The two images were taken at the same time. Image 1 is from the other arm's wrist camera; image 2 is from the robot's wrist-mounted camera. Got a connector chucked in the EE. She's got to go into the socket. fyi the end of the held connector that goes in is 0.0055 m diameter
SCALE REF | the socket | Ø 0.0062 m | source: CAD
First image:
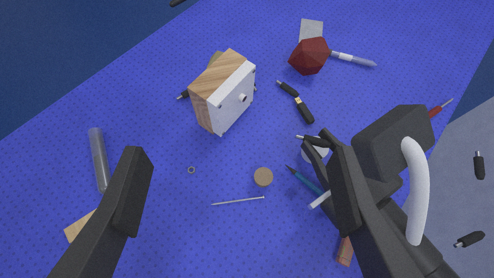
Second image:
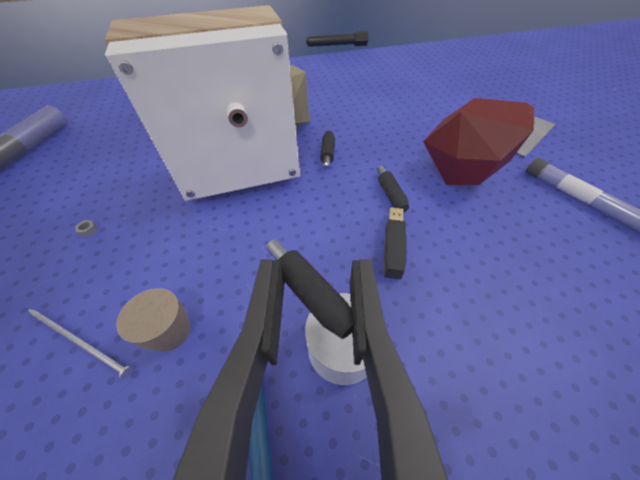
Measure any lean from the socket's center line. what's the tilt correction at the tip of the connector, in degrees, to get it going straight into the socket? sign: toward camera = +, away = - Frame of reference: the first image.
-9.3°
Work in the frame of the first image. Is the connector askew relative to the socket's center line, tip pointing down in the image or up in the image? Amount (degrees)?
down, 18.8 degrees
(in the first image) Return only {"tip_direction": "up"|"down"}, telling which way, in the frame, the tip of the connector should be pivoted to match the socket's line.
{"tip_direction": "up"}
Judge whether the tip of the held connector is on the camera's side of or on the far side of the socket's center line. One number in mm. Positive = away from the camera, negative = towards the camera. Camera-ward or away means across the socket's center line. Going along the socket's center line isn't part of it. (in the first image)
+6
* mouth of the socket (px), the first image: (244, 99)
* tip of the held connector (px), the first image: (295, 136)
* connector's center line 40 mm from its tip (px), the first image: (326, 144)
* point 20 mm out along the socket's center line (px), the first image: (256, 106)
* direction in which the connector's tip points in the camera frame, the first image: [-0.96, -0.26, 0.11]
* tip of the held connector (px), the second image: (271, 244)
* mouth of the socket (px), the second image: (238, 118)
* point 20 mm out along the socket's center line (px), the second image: (243, 138)
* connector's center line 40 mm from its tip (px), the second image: (339, 319)
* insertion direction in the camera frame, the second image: [-0.32, -0.76, 0.57]
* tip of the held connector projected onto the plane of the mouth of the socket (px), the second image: (239, 130)
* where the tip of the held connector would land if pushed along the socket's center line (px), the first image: (244, 102)
